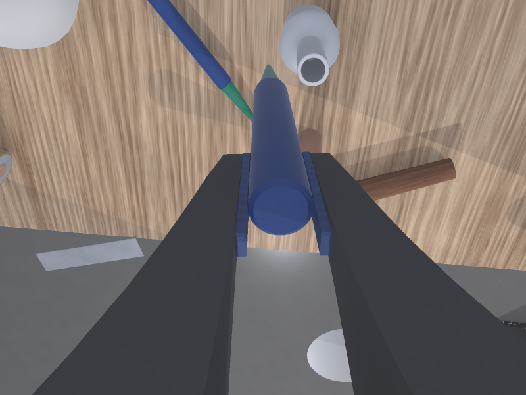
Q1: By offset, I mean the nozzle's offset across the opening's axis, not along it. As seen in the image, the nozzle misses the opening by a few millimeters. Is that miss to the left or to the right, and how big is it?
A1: To the left, 19.9 mm

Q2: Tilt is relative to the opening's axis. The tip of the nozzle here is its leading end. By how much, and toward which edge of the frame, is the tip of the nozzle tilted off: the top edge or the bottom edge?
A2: 2° toward the bottom edge

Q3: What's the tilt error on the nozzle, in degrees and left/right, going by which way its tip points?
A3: 5° left

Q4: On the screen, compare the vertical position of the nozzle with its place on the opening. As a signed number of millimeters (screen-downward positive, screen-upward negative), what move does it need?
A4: +1.3 mm
